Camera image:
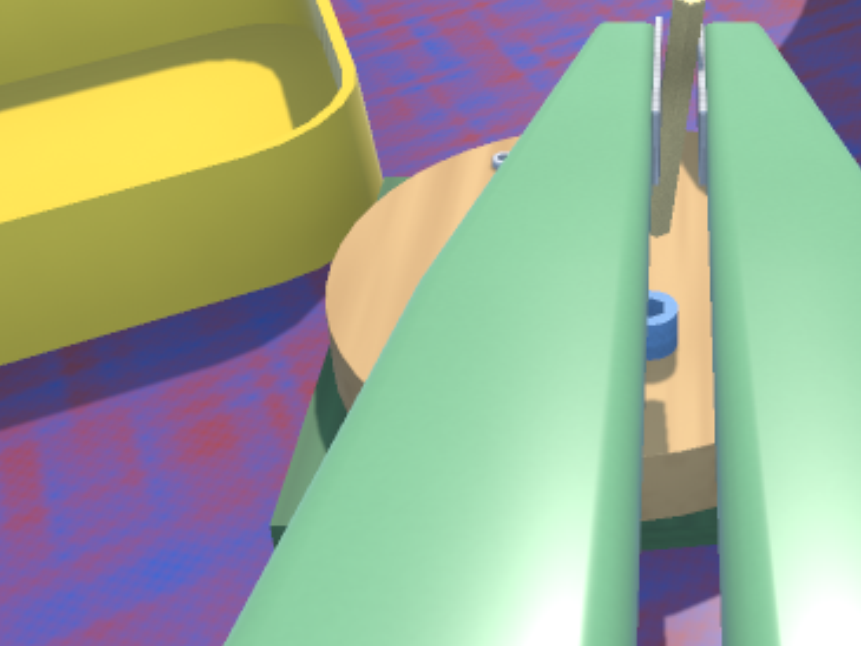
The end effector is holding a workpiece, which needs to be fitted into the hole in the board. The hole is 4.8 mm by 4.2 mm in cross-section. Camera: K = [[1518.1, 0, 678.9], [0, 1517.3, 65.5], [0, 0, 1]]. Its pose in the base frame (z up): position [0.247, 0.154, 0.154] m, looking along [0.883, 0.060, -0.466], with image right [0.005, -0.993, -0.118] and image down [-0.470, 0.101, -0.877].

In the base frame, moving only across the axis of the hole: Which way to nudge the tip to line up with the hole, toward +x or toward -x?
-x
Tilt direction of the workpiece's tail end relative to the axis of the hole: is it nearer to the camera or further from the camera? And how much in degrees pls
17 degrees nearer
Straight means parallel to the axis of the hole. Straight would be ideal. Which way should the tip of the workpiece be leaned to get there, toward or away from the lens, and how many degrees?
Toward the lens, 17°
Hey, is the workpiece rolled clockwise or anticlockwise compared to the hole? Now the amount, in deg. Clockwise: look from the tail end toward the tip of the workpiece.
Hard to tell from this view: probably between 15 degrees clockwise and 15 degrees anticlockwise. I'd look again from closer, or from another side.
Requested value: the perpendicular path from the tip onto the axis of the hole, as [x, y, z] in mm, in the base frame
[-2.2, 1.0, 0.1]
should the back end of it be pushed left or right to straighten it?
left
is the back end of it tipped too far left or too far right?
right
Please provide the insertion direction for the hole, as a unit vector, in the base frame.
[0.00, 0.12, -0.99]
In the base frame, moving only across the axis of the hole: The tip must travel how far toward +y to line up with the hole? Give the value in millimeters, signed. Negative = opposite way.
1.0
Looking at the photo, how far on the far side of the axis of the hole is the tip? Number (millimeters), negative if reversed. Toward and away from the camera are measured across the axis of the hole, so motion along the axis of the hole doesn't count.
2.2
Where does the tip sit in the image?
x=656, y=226
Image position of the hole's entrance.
x=649, y=307
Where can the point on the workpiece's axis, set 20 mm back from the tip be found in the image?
x=670, y=131
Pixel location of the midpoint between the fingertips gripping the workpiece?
x=679, y=50
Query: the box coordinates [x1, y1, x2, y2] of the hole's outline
[634, 298, 664, 317]
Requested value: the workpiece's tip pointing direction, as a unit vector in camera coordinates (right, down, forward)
[-0.10, 0.70, 0.70]
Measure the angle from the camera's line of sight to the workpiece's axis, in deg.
39
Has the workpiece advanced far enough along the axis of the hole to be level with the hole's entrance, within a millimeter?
no
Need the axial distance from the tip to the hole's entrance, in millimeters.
12.5
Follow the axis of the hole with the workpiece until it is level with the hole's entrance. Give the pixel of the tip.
x=656, y=298
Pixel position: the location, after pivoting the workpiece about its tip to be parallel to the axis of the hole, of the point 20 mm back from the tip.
x=655, y=103
